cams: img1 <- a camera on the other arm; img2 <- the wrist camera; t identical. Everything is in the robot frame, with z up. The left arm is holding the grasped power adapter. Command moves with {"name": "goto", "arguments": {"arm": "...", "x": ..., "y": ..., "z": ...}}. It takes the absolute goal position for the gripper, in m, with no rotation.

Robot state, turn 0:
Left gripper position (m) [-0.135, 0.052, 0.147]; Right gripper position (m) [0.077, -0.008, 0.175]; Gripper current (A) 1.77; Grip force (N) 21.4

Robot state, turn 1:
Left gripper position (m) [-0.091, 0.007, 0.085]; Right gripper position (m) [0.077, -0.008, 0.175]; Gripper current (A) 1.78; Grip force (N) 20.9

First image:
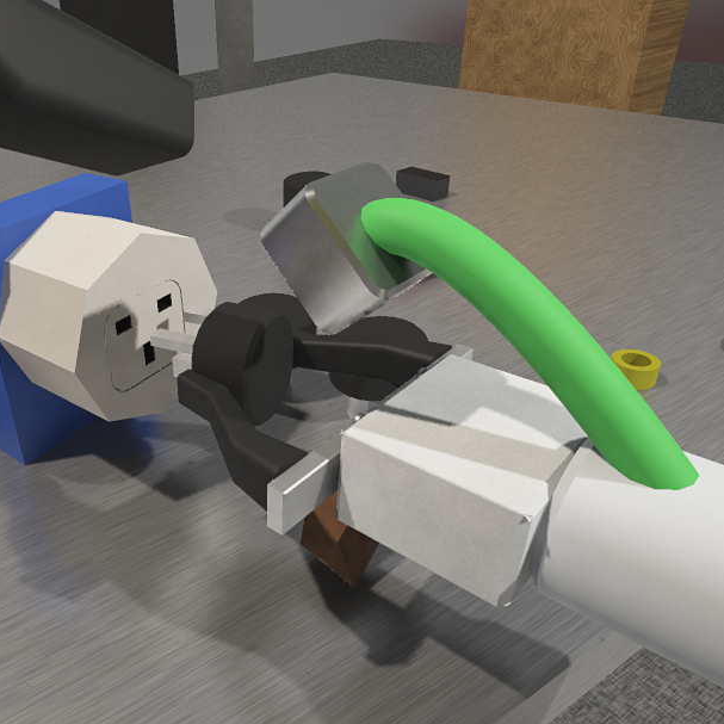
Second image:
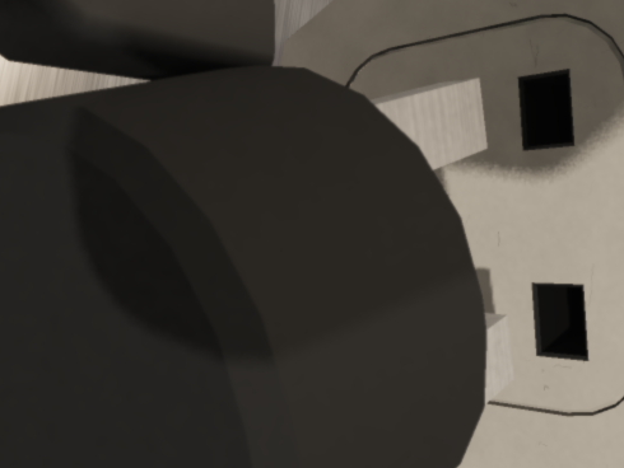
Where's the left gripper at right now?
[-0.091, 0.007, 0.085]
